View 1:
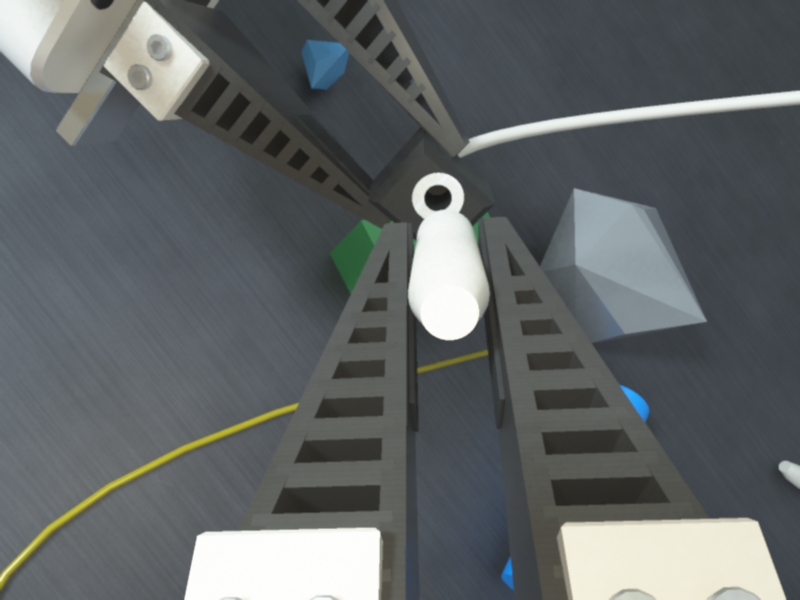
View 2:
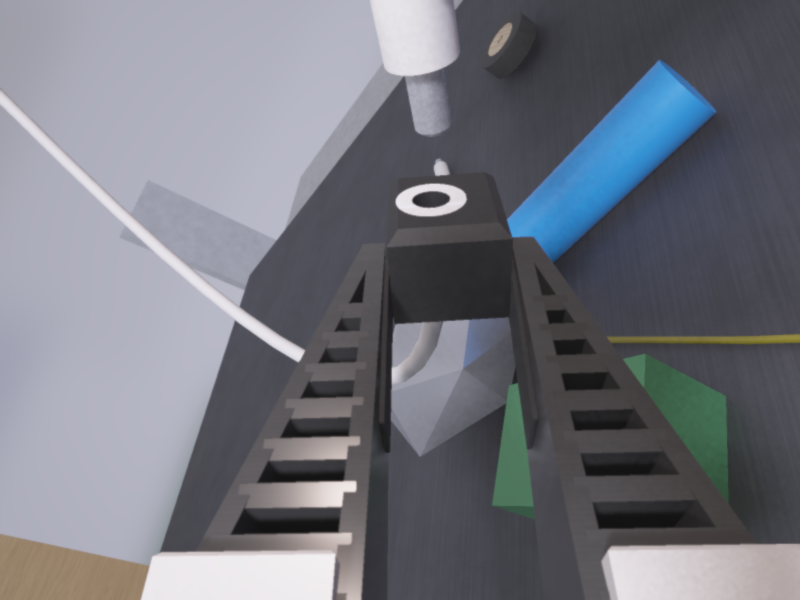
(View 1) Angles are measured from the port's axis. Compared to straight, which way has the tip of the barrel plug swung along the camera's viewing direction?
Away from the camera

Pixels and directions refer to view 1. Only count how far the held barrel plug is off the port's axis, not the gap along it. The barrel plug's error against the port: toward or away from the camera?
Away

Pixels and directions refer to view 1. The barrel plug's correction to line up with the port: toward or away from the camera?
Toward

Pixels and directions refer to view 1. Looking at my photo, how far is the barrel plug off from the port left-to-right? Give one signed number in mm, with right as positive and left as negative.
+1 mm

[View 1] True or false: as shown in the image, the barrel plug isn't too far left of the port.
True

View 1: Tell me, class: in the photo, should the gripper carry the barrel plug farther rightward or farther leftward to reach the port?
It should carry it farther leftward.
